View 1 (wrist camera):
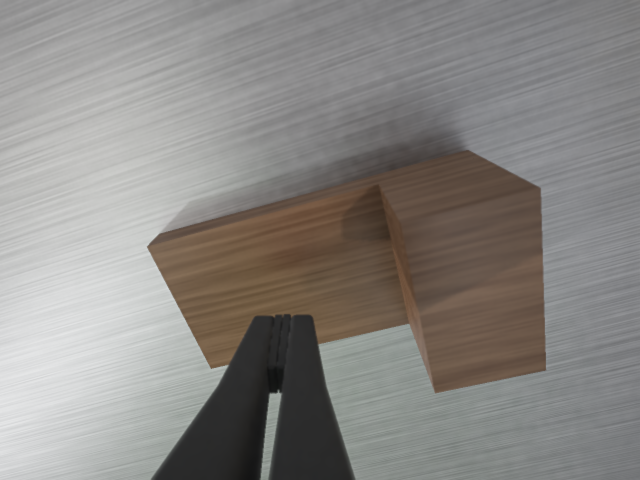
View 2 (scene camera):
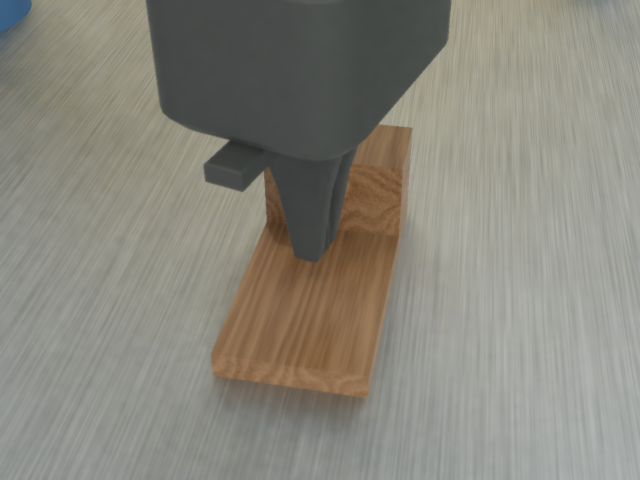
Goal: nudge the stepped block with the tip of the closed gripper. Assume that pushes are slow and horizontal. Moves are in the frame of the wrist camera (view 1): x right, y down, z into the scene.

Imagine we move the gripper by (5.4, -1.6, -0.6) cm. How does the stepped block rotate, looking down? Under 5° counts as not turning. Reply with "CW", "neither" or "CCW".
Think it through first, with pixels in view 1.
The push goes from (283, 325) to (493, 270).
In view 1, it goes mostly right.
The center of mass is at (382, 270). Projected to the push's height, it's at (391, 296).
The push's line passes through the center of mass.
Pushing right, through the center of mass, slides it with almost no turn.
Answer: neither
